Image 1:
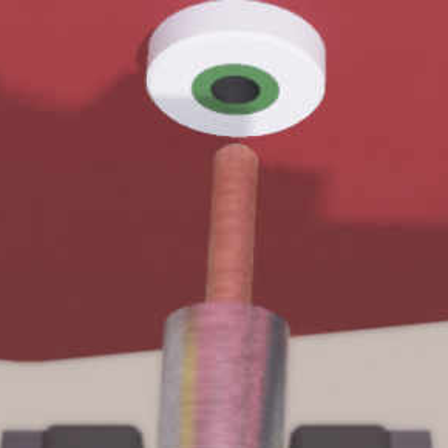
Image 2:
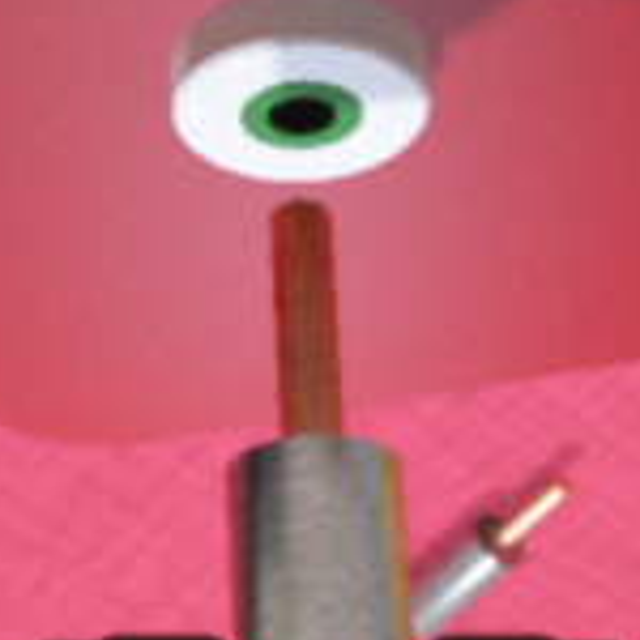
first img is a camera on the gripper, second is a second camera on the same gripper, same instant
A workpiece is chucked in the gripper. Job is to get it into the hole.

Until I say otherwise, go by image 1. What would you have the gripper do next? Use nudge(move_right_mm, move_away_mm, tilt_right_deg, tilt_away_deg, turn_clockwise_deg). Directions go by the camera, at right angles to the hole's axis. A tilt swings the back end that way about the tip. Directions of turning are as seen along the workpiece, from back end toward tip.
nudge(-0.3, 0.0, 1, 1, 0)
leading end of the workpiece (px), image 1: [236, 152]
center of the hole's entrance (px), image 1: [235, 89]
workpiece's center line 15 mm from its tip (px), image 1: [228, 299]
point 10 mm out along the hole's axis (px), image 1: [231, 183]
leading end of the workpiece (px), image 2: [300, 208]
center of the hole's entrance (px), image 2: [301, 116]
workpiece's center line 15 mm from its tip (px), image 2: [311, 424]
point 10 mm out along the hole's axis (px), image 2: [306, 254]
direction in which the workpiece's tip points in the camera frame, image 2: [-0.05, -0.96, 0.27]
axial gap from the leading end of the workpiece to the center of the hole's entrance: 6.7 mm
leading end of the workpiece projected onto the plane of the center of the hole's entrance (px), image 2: [296, 116]
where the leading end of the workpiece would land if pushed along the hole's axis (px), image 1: [238, 89]

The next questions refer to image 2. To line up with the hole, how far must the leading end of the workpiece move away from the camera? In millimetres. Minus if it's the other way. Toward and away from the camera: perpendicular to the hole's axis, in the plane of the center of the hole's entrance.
0.0
